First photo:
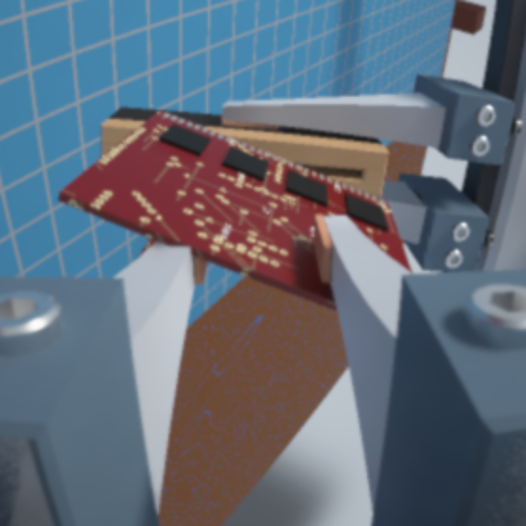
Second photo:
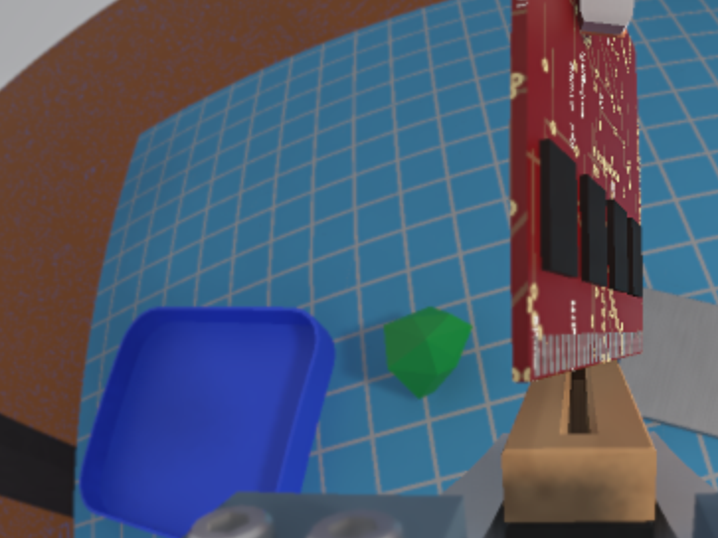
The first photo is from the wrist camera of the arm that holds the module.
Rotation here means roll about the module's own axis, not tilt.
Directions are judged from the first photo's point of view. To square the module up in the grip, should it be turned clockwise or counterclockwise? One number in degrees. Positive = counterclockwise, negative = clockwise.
22
